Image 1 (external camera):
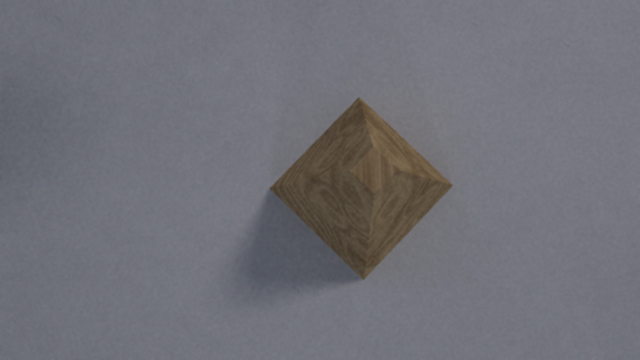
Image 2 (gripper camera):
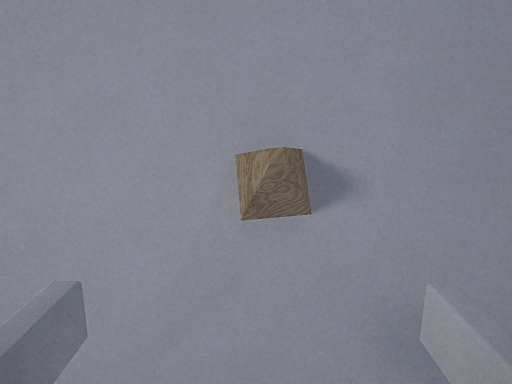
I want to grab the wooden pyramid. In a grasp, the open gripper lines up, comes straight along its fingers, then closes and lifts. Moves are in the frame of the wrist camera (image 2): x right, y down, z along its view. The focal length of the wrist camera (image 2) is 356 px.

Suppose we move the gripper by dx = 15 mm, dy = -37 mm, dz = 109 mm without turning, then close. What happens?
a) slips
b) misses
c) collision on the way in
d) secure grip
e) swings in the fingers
b
